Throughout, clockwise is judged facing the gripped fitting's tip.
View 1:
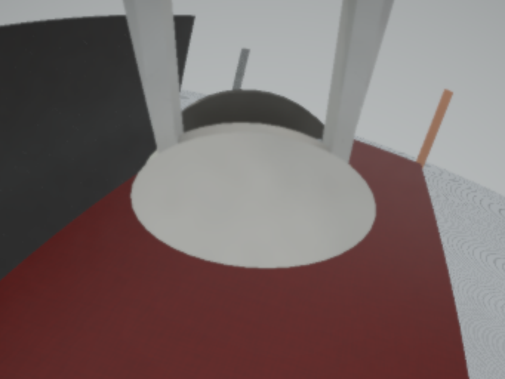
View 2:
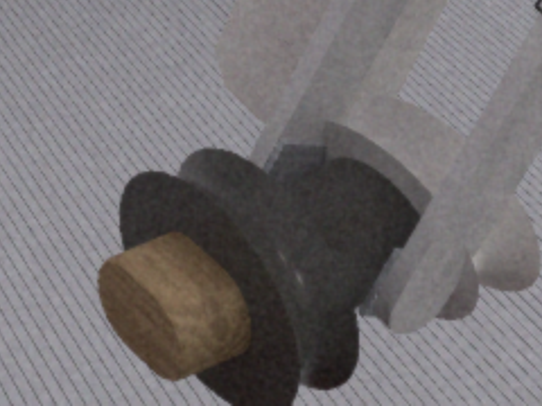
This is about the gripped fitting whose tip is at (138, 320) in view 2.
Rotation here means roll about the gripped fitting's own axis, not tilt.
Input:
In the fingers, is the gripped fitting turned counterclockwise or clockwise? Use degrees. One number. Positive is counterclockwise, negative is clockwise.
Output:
5.5
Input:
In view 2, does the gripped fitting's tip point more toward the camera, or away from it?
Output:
toward
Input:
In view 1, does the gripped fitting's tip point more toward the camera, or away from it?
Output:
away
